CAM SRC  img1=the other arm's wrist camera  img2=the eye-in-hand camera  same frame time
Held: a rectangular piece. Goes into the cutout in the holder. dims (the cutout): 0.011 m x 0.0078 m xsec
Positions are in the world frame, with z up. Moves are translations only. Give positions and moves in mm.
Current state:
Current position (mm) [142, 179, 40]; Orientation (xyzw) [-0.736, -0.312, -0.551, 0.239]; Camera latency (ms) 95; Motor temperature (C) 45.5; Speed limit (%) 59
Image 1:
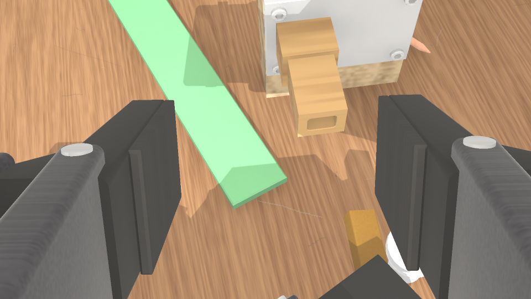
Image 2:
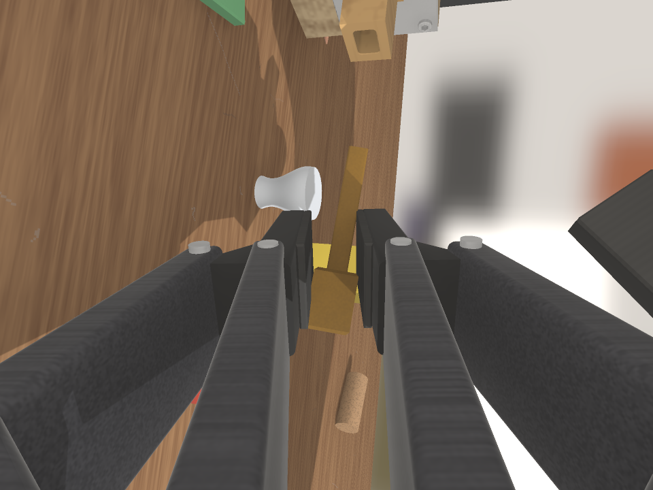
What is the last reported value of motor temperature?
45.5 C
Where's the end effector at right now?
[142, 179, 40]
